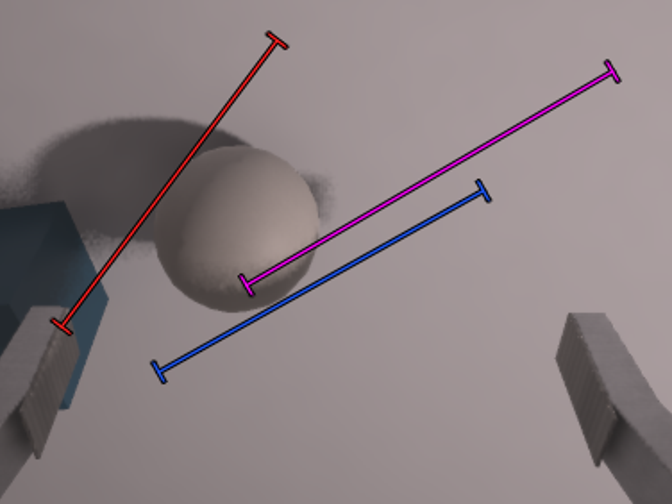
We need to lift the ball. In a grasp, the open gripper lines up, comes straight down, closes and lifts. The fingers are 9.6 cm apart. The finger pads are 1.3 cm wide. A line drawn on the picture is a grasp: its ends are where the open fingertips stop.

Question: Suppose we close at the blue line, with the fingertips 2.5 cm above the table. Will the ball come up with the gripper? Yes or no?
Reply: No
